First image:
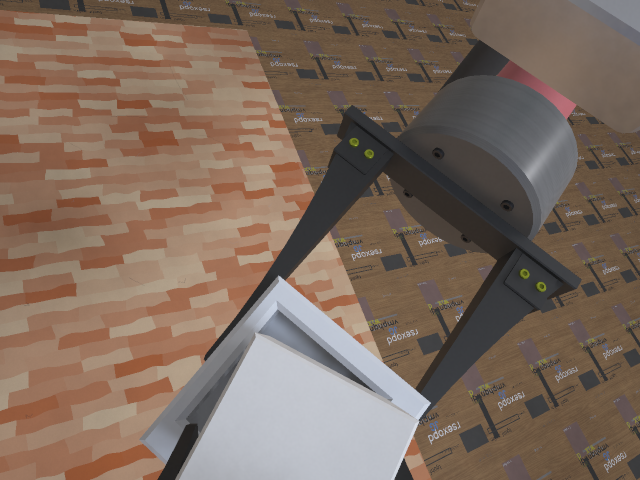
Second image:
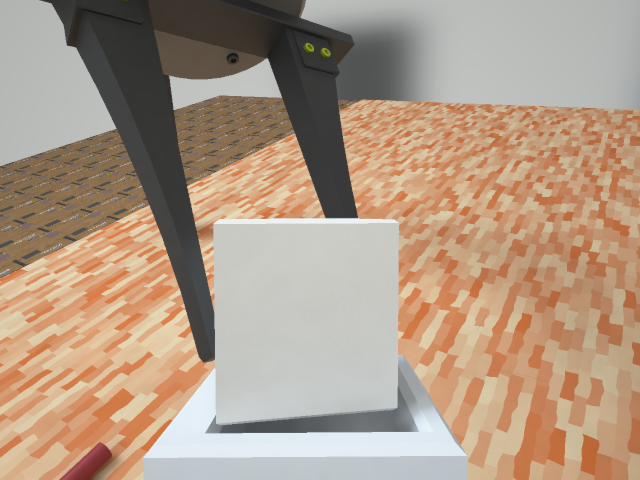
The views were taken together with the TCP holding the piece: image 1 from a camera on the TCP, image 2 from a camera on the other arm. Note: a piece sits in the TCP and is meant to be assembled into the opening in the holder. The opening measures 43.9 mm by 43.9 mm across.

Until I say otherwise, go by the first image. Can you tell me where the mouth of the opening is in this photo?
[284, 409]
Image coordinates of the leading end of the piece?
[296, 428]
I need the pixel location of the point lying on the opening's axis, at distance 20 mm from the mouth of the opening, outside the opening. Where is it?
[280, 423]
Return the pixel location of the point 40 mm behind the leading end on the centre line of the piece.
[292, 461]
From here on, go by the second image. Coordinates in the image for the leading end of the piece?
[296, 385]
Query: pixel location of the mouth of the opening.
[319, 391]
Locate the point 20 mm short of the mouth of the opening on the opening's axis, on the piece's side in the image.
[318, 315]
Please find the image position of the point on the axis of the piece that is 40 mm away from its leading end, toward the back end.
[296, 234]
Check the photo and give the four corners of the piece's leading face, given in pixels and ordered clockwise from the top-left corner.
[222, 366], [348, 357], [393, 409], [219, 425]
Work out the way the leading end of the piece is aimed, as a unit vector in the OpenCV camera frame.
[0.00, 1.00, 0.05]
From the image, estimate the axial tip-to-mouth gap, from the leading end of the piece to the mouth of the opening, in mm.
1.2 mm
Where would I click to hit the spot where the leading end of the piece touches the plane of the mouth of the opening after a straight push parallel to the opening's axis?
[296, 389]
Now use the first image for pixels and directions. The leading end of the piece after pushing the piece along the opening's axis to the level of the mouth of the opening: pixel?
[296, 427]
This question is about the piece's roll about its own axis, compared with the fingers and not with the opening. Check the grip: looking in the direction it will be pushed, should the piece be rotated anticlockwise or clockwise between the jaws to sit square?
It should be rotated anticlockwise between the jaws.
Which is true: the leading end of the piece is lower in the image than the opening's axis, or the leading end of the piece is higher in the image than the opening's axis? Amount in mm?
Lower, 5.2 mm
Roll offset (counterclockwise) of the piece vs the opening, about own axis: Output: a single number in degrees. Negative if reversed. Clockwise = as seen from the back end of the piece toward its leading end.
+12
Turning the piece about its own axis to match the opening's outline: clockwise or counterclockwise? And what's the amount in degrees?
Clockwise, 12 degrees
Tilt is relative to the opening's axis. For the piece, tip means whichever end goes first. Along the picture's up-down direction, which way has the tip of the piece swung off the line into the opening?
Downward
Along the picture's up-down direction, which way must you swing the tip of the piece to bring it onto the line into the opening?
Upward
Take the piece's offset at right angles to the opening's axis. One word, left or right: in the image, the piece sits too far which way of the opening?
right
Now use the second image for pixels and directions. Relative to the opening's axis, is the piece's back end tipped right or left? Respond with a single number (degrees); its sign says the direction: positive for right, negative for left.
+1
